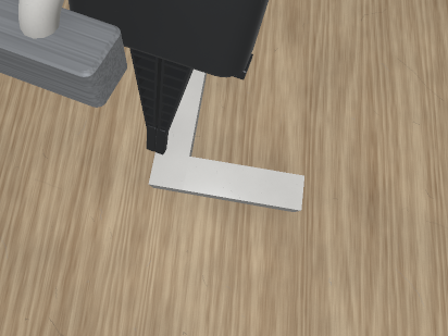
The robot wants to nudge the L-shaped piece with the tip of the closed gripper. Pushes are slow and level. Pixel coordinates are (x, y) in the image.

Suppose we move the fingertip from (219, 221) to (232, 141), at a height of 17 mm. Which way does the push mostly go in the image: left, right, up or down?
up

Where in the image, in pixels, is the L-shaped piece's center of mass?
(207, 152)

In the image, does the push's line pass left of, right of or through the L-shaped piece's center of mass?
Right of it

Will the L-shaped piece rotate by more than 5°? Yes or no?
Yes
